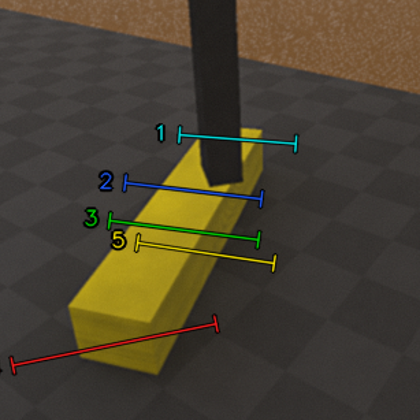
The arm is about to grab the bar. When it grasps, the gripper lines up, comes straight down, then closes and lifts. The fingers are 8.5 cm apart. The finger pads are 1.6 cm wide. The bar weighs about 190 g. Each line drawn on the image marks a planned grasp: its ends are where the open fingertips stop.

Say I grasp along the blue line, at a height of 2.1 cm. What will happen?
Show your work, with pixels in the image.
Open fingertips: (125, 182) and (261, 199)
Way in: clear.
The fingers overlap it by 0.9 cm from their tips.
Width at the pads: 3.7 cm
Once gripped, the pads press on it head-on.
Weight: about 190 g
Center of mass: (188, 221), 2.2 cm horizontally from the middle of where it's gripped
The pads can hold that.
Answer: It's held firmly, and lifts cleanly.
